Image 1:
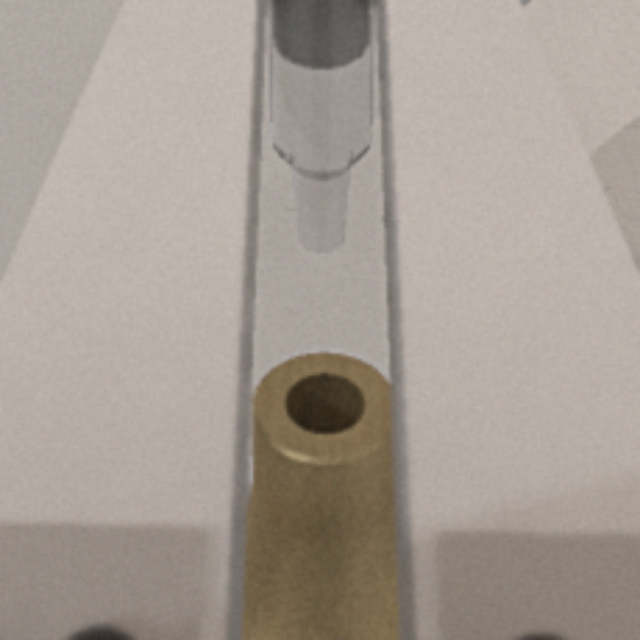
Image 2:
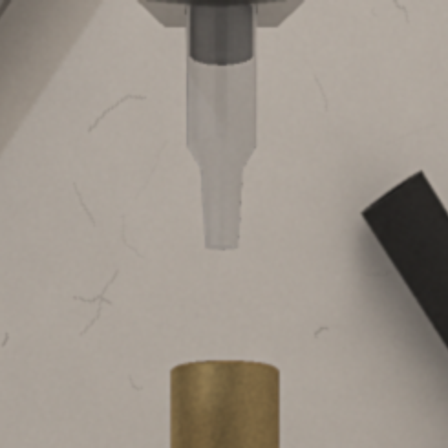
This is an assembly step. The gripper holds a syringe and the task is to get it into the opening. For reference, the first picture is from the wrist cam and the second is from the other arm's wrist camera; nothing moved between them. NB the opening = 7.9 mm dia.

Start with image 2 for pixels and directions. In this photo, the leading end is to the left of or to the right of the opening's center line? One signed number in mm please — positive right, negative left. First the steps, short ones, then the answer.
Leading end at (221, 247), opening at (224, 368)
Gap along the axis ≈ 17.1 mm
Pushed straight in, it lands at (221, 374)
Its miss has a component of 3.1 px left
Scale that way ≈ 7.54 px/mm
Offset = 3.1 / 7.54 = 0.4 mm
=> -0.4

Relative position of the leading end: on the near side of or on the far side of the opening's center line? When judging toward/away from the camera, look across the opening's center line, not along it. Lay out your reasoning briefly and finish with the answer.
Image 2: leading end at (221, 247), opening at (224, 368)
Image 1: leading end at (321, 234), opening at (324, 403)
Let g be the gap along the axis, d the offset away from image 2's camera, and s the offset to the right in image 2
s ≈ -0.4 mm
In image 2 it looks 16.1 mm out along the axis: 0.99 g - 0.16 d = 16.1
In image 1 it looks 15.2 mm out along the axis: 0.69 g + 0.72 d + 0.01 s = 15.2
Solving: g = 17.0 mm, d = 4.8 mm
=> Far side

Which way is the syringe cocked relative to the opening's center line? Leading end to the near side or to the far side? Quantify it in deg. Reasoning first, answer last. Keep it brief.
Leading end at (221, 247)
20 mm back along its center line: (221, 93)
If it were straight, that would be at (221, 98)
The difference has a component of 6.4 px to the near side
At about 2.98 px/mm, that's 6.4 / 2.98 = 2.1 mm
Its tail end leans asin(2.1 / 20) = 6° that way, so its leading end points to the far side
=> Far side, 6 degrees

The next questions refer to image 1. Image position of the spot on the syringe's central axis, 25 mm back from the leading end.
(321, 35)

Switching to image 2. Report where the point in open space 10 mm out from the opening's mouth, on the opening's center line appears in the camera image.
(224, 292)

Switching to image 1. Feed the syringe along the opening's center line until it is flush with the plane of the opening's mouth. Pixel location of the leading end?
(320, 367)
